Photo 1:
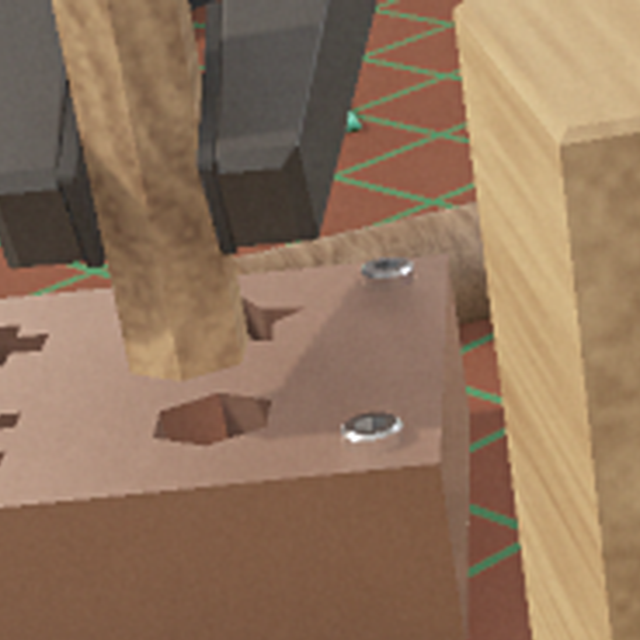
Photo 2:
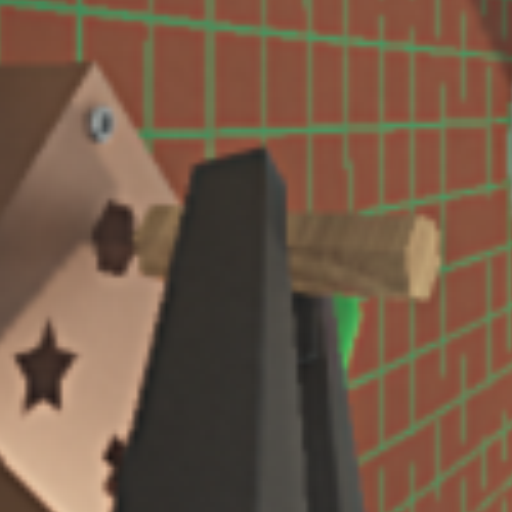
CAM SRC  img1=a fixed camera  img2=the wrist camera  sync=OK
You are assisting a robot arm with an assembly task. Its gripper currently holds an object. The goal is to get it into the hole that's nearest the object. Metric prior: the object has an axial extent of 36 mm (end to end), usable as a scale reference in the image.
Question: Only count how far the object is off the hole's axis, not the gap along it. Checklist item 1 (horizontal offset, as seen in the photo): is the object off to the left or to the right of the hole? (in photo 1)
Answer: Left
